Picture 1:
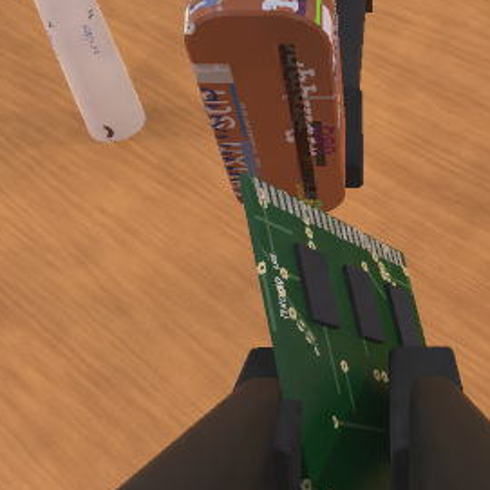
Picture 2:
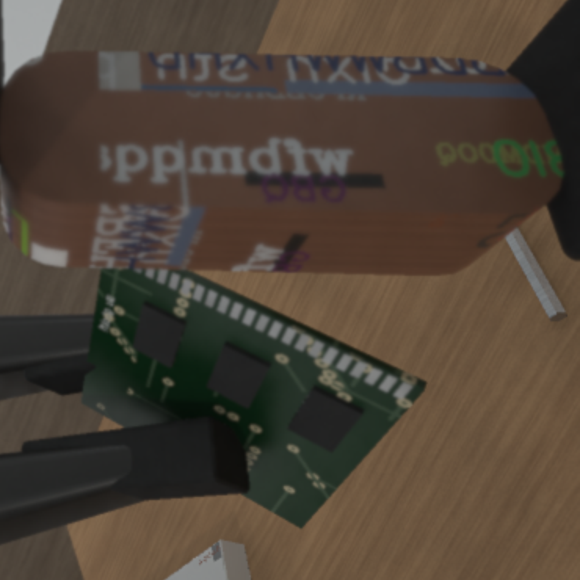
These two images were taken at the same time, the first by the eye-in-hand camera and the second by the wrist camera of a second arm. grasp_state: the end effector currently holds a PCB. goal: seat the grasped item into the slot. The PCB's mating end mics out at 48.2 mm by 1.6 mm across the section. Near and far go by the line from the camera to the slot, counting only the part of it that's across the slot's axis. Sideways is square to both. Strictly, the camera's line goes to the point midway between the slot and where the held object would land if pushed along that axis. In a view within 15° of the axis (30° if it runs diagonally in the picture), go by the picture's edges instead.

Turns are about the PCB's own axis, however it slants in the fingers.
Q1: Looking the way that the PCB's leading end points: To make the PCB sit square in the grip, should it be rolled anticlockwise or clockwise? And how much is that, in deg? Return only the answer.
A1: clockwise, 31°

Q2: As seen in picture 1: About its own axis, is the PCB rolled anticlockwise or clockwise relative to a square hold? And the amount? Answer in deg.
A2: anticlockwise, 31°

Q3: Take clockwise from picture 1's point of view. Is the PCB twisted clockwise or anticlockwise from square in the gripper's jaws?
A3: anticlockwise

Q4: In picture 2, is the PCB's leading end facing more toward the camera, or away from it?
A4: toward
